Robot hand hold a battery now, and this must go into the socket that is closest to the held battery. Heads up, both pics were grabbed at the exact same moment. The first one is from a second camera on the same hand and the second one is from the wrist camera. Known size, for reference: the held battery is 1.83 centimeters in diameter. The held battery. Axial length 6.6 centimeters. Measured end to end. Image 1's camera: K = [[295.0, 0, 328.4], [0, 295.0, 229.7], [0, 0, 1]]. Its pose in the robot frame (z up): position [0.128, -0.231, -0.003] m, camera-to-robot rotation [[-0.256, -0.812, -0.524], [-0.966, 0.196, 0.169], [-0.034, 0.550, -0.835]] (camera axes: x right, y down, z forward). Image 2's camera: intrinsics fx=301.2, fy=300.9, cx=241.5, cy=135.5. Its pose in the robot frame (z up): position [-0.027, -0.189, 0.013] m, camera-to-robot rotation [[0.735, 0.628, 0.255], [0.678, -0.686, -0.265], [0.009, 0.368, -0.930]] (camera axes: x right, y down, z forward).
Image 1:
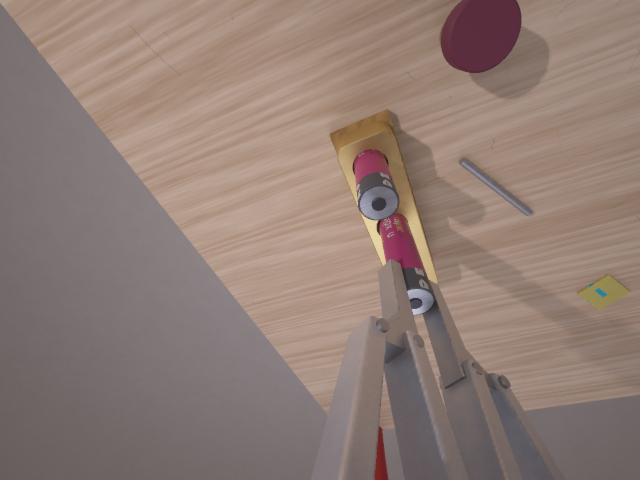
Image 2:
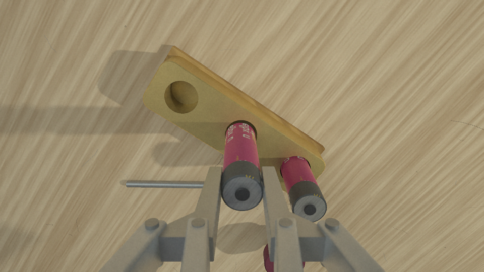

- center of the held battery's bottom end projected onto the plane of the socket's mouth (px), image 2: [240, 136]
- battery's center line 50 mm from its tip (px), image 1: [408, 279]
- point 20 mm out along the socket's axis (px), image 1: [397, 245]
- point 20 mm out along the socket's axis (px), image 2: [241, 148]
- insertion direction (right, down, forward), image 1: [0.03, -0.55, 0.83]
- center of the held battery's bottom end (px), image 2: [240, 136]
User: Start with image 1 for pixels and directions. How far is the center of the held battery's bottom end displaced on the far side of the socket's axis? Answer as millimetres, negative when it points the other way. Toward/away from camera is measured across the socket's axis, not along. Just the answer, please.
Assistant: -0.1
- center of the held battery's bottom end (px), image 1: [393, 226]
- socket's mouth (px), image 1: [392, 226]
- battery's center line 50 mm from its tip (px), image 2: [241, 176]
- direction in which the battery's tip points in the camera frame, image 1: [0.04, -0.54, 0.84]
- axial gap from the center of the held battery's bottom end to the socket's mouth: 0.2 mm
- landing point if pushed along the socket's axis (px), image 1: [393, 226]
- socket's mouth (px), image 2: [241, 135]
